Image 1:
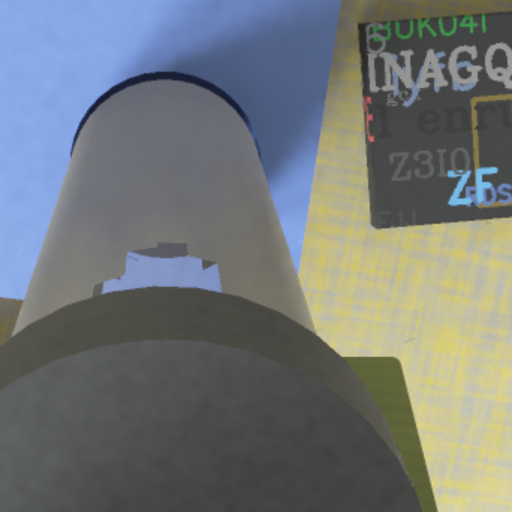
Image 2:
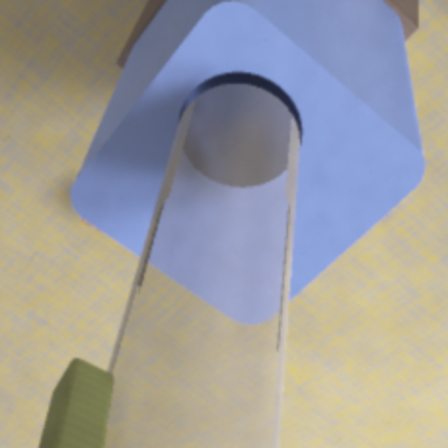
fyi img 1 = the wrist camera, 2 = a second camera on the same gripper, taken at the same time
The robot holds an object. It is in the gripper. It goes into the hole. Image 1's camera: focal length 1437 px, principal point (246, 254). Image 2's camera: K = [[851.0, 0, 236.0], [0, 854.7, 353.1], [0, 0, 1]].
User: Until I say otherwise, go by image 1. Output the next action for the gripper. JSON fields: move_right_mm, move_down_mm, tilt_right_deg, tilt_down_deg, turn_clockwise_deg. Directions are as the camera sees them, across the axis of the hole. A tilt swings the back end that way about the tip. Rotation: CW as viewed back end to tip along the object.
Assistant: {"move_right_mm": 0.0, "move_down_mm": 0.0, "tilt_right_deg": 0, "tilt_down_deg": 1, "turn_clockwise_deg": 0}
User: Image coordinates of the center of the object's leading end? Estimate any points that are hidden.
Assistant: (165, 171)
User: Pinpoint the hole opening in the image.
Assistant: (165, 166)
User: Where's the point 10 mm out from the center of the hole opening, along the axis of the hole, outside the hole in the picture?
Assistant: (165, 180)
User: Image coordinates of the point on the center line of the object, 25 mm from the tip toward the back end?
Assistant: (165, 208)
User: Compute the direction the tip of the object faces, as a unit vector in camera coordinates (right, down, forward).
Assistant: [-0.05, -0.26, 0.96]
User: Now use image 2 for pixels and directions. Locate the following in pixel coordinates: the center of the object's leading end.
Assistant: (238, 140)
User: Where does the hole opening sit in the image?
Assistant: (239, 132)
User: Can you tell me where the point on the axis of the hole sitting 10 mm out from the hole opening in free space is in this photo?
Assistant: (236, 152)
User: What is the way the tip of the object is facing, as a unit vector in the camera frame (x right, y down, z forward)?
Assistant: [0.09, -0.67, 0.74]
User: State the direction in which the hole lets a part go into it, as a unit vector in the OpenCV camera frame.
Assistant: [0.08, -0.66, 0.75]
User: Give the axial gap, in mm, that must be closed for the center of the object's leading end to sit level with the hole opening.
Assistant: 4.1 mm
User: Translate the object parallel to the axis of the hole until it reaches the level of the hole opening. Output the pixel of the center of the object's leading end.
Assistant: (240, 132)
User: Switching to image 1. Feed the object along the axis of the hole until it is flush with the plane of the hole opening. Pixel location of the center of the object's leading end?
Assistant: (165, 166)
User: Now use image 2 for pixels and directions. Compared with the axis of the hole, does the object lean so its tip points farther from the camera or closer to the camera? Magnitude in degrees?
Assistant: 1 degree closer
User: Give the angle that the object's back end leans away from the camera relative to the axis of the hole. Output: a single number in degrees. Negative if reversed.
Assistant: +1
